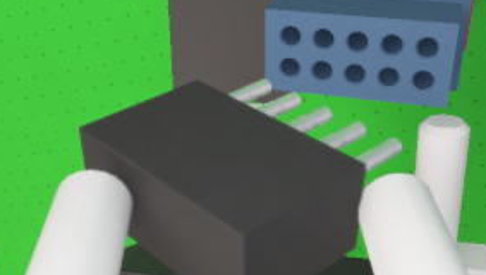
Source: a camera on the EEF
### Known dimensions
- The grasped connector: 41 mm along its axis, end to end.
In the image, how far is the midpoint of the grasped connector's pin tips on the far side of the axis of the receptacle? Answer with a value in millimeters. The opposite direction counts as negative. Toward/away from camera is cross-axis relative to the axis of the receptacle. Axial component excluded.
-0.6
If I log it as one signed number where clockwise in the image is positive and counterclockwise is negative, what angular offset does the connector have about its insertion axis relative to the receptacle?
2°
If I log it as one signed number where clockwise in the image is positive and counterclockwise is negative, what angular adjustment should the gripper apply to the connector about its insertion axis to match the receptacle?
-2°
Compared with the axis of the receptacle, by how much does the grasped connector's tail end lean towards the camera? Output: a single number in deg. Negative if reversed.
-11
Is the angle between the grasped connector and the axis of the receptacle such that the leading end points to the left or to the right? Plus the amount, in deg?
Right, 28 degrees
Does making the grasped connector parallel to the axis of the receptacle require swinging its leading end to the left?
Yes
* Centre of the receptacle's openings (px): (356, 58)
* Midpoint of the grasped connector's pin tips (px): (324, 132)
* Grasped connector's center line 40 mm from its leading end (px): (159, 217)
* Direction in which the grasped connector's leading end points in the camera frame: [0.73, -0.41, 0.55]
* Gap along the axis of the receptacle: 39.7 mm
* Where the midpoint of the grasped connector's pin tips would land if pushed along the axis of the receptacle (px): (357, 56)
